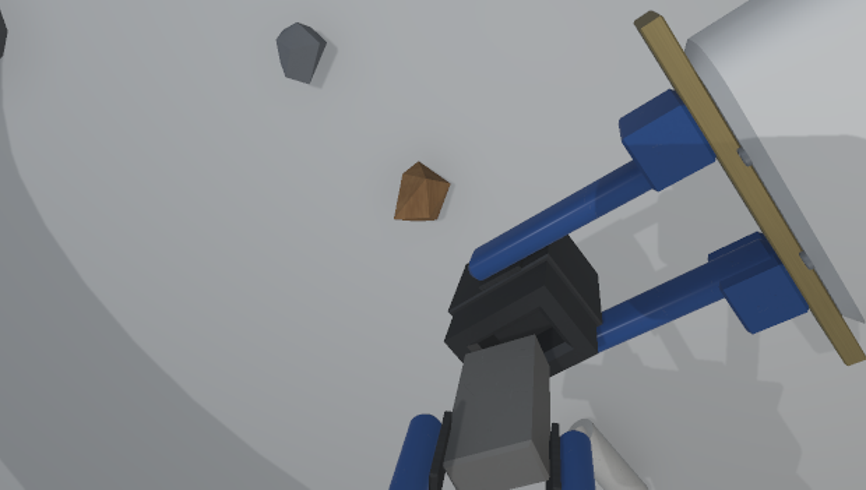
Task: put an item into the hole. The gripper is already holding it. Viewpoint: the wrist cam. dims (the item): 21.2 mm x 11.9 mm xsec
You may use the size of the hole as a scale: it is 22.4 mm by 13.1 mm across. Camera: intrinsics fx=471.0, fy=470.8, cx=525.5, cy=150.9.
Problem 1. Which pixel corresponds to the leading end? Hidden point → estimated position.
(507,358)

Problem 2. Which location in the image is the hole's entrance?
(519,347)

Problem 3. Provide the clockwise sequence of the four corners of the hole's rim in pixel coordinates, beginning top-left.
(476,348), (538,314), (564,346), (502,378)

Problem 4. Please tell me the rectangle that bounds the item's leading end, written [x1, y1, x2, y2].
[469, 335, 546, 381]

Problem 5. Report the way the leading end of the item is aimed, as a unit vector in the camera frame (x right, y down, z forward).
[0.04, -0.31, 0.95]

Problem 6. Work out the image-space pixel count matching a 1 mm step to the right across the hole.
3.5

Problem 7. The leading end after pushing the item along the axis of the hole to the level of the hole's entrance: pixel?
(508,352)

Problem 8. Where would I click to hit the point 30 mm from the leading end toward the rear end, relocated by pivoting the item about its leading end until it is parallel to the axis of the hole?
(490,455)

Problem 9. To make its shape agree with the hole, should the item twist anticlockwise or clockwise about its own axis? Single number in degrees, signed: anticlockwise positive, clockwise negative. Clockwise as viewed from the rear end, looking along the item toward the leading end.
+15

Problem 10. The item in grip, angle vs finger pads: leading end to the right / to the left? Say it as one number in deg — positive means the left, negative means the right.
0

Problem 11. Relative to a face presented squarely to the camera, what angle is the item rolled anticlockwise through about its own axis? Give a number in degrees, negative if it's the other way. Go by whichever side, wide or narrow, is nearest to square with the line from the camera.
+27

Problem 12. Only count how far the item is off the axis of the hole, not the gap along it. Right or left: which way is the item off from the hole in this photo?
It's off to the left.

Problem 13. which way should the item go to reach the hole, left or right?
right

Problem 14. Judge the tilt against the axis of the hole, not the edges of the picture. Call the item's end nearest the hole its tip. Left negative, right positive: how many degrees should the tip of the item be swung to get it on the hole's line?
3°

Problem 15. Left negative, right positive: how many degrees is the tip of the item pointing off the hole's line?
-3°

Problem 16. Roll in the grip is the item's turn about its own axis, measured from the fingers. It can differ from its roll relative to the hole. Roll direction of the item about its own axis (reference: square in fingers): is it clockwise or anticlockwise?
Anticlockwise

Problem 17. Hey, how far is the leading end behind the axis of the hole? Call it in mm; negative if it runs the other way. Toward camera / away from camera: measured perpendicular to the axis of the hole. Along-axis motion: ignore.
+2
